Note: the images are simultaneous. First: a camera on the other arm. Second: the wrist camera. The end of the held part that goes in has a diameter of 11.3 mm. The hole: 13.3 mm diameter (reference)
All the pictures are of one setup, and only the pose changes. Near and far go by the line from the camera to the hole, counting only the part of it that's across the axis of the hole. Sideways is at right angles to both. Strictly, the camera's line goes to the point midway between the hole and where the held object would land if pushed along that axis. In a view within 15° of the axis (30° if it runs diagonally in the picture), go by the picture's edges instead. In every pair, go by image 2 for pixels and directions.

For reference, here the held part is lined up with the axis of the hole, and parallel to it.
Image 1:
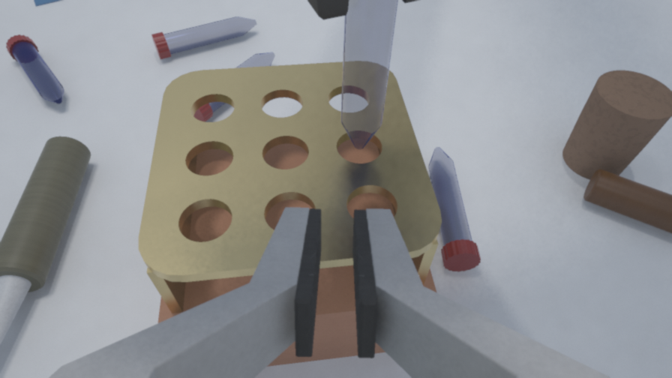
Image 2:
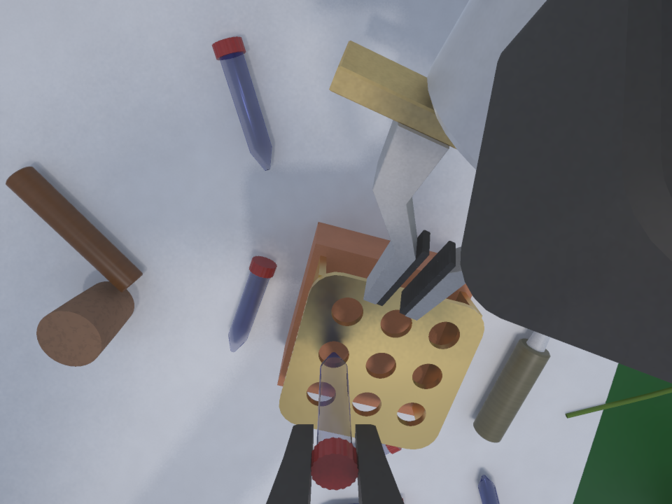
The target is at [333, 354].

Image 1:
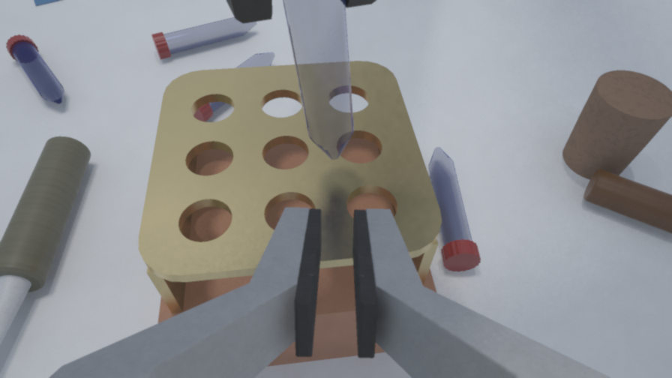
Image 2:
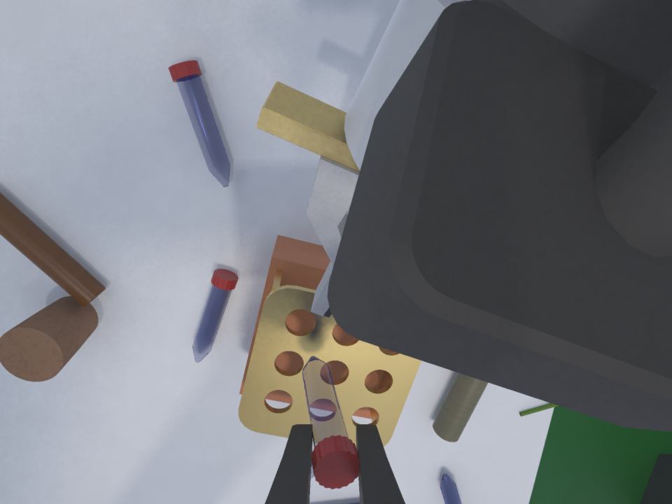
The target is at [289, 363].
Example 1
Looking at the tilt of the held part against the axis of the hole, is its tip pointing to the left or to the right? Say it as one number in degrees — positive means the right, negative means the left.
-7

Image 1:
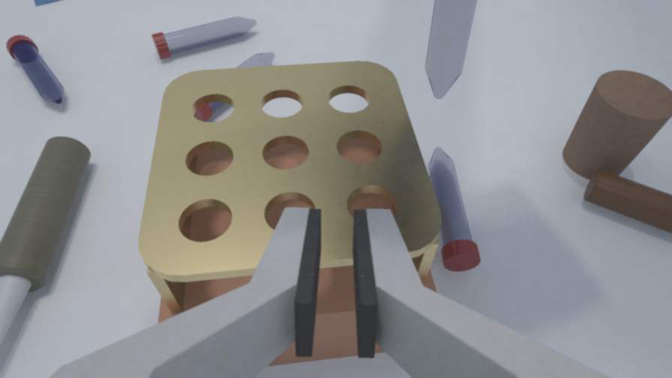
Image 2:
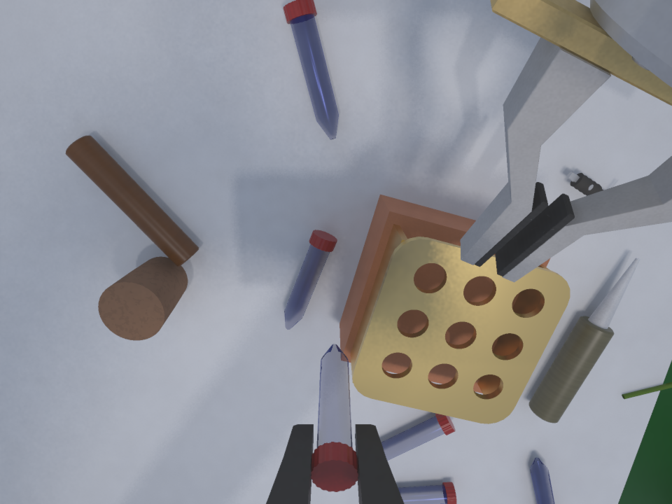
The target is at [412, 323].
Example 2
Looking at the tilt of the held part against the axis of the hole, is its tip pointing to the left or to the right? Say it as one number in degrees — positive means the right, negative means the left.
1

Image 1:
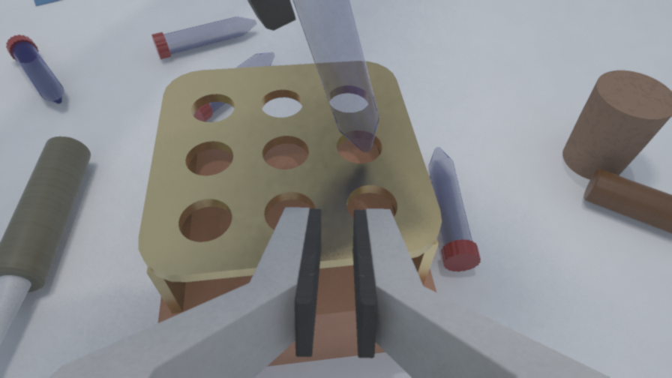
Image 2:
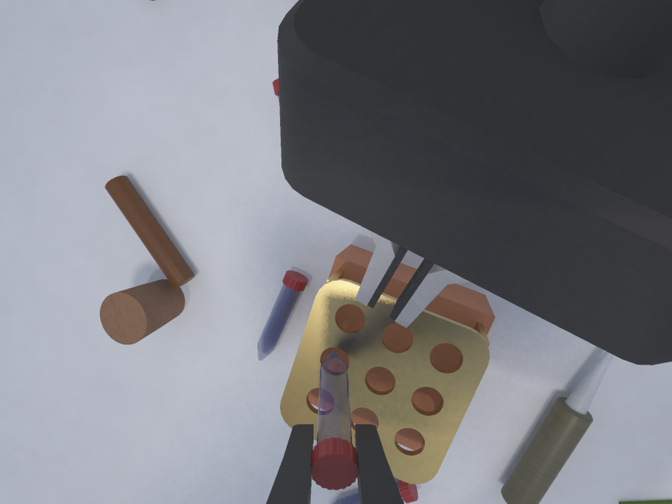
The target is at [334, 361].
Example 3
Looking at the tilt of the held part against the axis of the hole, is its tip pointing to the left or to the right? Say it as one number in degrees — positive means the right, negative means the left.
-16

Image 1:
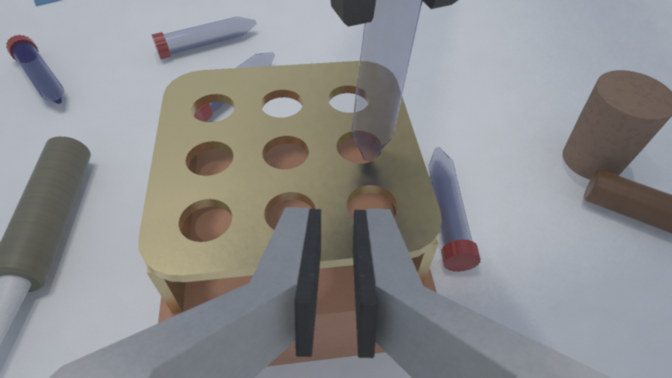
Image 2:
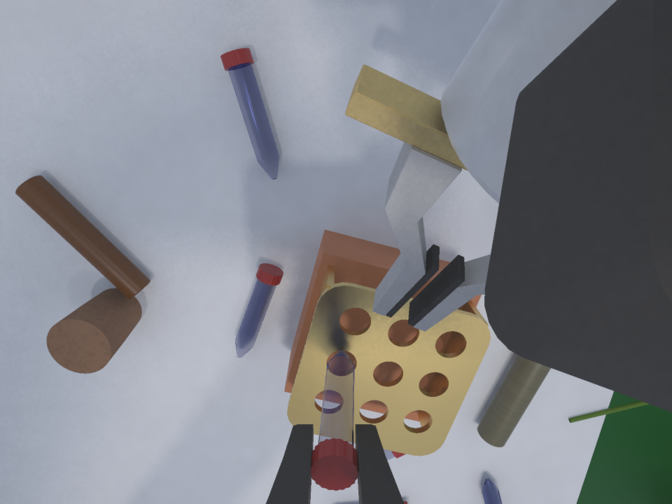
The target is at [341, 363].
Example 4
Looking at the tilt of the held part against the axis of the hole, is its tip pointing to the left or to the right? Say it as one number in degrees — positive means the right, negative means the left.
3
